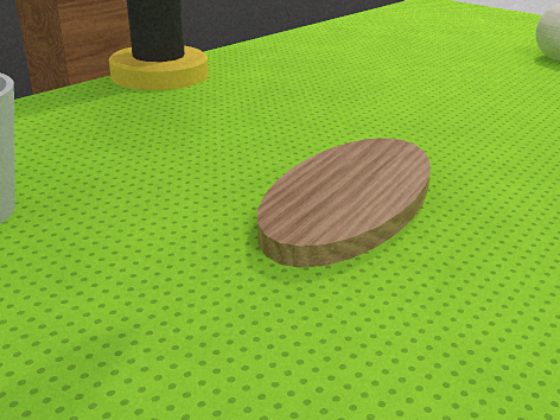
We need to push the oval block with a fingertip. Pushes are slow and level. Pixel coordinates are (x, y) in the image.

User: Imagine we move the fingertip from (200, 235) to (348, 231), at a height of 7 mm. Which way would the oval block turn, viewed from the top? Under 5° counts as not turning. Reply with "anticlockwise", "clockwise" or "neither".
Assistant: anticlockwise

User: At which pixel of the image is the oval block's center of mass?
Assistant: (351, 192)

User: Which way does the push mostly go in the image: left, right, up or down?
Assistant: right
